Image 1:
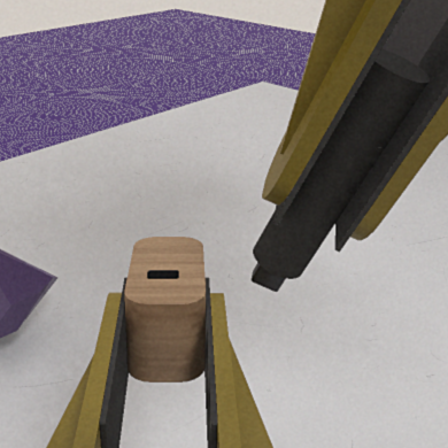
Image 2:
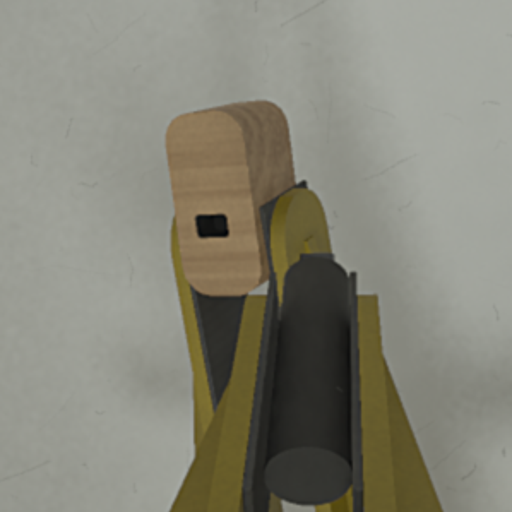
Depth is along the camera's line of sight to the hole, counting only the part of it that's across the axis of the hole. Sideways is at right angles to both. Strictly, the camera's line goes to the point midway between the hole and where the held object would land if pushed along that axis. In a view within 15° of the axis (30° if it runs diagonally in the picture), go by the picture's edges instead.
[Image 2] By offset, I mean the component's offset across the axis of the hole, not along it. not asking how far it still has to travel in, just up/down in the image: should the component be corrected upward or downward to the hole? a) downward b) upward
b
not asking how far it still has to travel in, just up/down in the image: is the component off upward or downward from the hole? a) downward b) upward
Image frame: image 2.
a
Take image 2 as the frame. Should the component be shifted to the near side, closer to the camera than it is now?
No
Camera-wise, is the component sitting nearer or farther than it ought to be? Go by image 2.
nearer
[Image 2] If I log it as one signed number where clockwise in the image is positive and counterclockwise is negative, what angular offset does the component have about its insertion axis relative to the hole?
10°
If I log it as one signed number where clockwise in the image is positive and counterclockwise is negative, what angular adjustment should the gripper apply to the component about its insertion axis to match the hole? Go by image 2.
-10°
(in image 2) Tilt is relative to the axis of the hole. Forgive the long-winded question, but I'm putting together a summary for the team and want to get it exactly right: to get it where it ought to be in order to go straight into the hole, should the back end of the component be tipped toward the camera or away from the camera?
Away
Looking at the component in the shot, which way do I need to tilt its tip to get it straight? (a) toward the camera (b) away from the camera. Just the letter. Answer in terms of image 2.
a
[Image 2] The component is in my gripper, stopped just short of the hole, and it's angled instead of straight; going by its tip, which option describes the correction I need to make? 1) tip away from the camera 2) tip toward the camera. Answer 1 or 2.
2
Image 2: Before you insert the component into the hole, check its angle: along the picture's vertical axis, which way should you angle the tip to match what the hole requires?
Down
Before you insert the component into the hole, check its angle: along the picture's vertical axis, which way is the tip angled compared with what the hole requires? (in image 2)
Up
